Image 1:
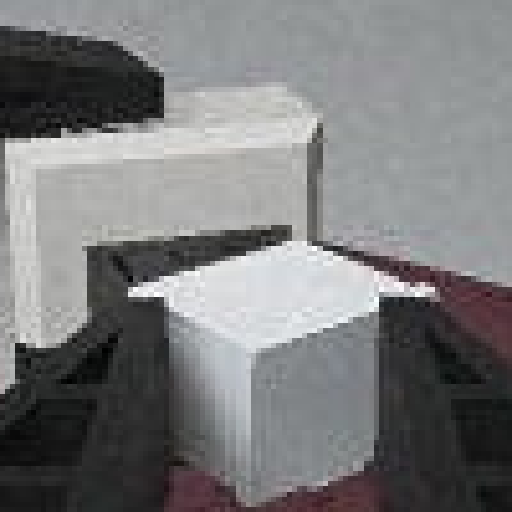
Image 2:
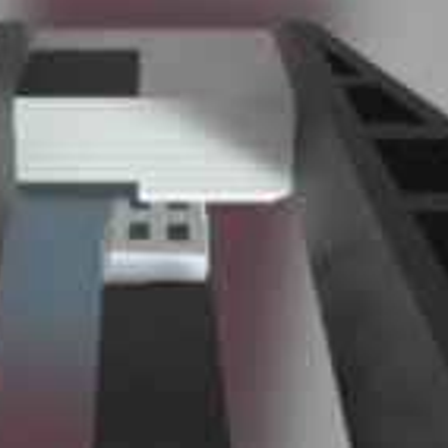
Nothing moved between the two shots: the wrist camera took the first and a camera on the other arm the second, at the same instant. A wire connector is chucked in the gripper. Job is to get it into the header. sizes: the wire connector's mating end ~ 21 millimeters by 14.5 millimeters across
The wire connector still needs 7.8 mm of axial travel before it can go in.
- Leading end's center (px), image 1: (214, 331)
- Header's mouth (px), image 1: (191, 304)
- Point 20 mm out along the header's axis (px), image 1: (251, 378)
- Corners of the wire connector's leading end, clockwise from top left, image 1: (127, 288), (296, 238), (293, 370), (129, 428)
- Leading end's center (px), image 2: (159, 201)
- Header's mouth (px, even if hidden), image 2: (159, 155)
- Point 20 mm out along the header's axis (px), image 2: (159, 271)
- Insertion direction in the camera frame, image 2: [0.00, -0.95, -0.32]
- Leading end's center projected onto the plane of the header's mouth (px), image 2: (159, 155)
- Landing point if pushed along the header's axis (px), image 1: (192, 304)
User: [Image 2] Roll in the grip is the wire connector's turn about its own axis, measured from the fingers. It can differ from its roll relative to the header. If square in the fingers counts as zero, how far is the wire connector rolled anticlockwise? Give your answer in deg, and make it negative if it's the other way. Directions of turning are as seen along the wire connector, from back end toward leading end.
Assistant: -2
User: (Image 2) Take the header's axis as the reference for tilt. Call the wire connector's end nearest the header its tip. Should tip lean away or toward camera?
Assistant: away
